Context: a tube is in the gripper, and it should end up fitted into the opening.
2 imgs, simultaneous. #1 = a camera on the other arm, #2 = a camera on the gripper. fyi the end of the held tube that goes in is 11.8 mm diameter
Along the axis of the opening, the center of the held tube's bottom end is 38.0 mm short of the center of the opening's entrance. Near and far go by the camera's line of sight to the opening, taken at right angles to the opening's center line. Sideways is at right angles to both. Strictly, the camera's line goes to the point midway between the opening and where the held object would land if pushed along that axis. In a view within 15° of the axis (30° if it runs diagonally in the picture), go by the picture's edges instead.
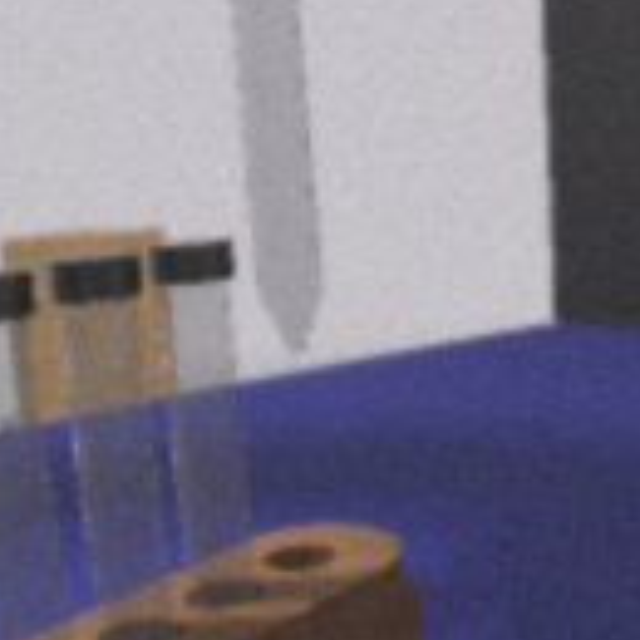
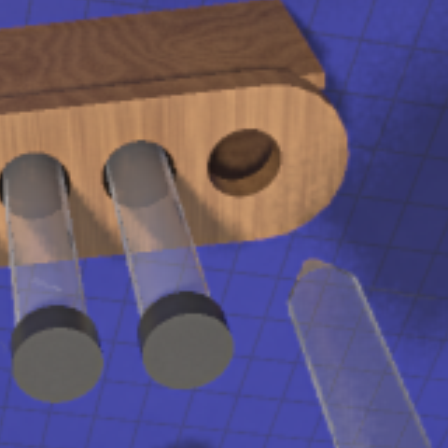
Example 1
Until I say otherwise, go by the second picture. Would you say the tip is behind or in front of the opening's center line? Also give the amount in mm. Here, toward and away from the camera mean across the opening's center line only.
behind, 2 mm

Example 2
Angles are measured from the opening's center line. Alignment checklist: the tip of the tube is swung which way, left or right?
right

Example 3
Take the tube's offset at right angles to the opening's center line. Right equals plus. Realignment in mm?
-3 mm

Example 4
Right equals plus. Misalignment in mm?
3 mm

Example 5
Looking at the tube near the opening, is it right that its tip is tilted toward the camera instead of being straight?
No

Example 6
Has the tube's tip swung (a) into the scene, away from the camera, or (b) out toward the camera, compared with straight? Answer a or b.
a

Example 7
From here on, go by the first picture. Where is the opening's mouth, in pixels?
(299,557)

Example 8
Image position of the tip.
(297,349)

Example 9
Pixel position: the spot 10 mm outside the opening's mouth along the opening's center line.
(294,505)

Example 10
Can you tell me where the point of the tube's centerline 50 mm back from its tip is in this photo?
(269,68)

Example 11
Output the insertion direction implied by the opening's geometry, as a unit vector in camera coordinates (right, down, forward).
[0.04, 0.97, 0.23]

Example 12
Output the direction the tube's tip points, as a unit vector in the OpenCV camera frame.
[0.08, 0.96, 0.26]

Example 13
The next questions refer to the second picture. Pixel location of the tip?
(311,266)

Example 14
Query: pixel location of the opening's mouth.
(244,163)

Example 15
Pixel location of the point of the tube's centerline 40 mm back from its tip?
(366,407)

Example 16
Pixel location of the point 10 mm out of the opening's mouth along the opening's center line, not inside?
(254,187)

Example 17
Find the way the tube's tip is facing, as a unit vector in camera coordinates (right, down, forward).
[-0.01, -0.61, 0.79]

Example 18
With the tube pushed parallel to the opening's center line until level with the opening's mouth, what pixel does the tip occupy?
(264,163)

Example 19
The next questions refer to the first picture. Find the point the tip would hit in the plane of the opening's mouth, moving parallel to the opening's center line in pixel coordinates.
(314,551)

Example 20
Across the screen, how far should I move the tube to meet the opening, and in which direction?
3 mm to the left

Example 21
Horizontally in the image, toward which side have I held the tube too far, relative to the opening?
The right.
